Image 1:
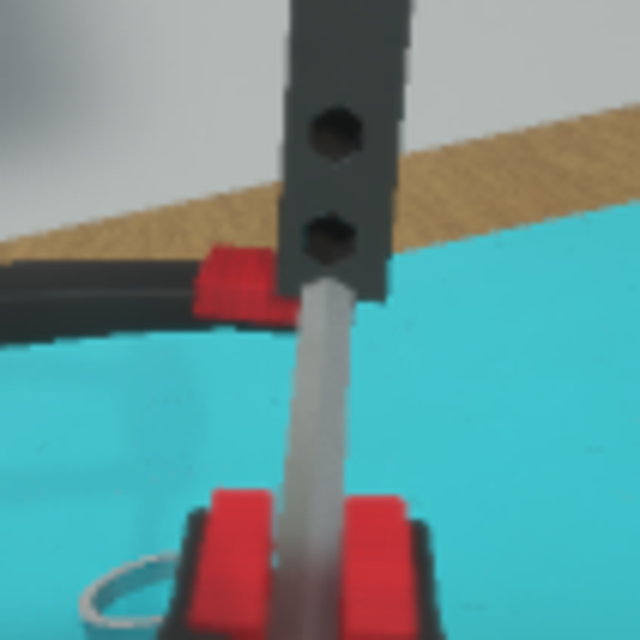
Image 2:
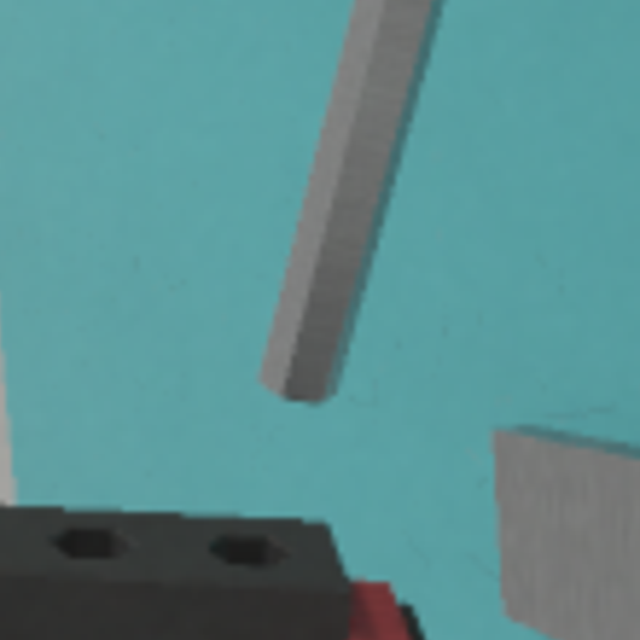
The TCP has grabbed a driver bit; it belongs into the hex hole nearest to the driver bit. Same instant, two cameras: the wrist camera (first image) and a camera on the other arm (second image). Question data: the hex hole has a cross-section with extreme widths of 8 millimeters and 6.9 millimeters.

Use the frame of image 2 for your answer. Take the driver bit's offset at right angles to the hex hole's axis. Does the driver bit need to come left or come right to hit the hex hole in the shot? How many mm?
Left, 2.9 mm
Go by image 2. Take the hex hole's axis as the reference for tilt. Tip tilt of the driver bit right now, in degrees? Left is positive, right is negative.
+9°
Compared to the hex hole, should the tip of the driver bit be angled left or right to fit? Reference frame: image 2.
Right.
